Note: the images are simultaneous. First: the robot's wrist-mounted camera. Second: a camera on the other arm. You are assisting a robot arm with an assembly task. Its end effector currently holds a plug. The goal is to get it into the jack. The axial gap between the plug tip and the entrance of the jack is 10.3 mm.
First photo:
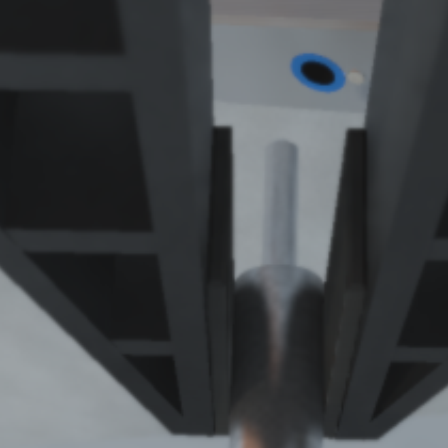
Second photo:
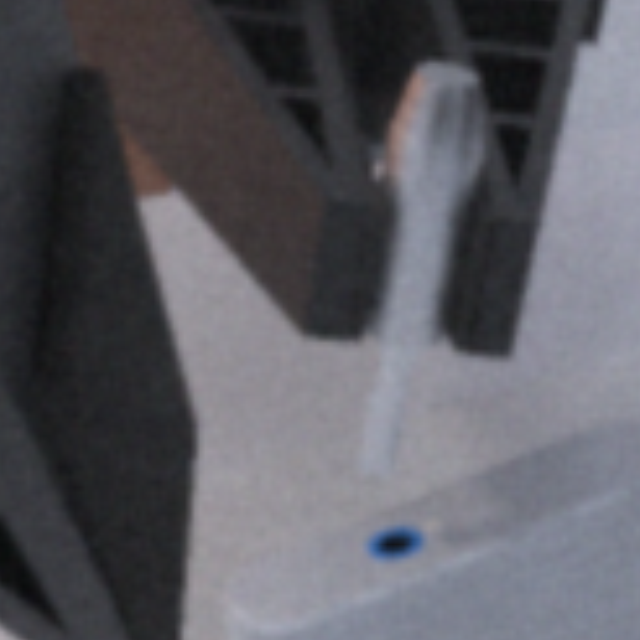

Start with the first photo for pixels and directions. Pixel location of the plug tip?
[281, 146]

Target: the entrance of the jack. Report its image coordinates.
[317, 73]

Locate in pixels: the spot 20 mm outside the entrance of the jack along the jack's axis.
[260, 216]

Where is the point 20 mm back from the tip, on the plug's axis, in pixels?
[278, 302]

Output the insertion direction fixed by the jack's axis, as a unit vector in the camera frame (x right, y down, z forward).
[0.35, -0.90, 0.27]

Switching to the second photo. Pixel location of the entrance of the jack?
[395, 543]

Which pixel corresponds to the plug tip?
[374, 472]

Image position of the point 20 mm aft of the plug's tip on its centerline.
[404, 310]

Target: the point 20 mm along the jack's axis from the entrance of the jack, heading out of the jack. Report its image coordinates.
[368, 394]

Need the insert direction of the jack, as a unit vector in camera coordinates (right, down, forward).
[0.14, 0.79, 0.60]

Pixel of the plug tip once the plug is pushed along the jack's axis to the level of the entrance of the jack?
[388, 548]

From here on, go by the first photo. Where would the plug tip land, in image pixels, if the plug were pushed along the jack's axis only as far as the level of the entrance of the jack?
[310, 74]

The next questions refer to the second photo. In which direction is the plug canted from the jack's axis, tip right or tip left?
left

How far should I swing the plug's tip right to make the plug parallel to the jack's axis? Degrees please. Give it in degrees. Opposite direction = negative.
+18

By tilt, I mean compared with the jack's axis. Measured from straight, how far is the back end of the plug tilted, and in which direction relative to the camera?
2°, away from the camera

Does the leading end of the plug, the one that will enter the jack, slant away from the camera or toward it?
toward

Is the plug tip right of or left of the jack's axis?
left

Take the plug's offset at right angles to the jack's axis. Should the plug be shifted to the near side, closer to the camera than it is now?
No

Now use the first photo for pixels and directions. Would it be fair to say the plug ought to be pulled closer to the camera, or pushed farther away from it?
pulled

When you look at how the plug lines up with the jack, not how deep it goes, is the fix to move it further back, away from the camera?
No

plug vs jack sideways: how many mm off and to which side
0.7 mm, left
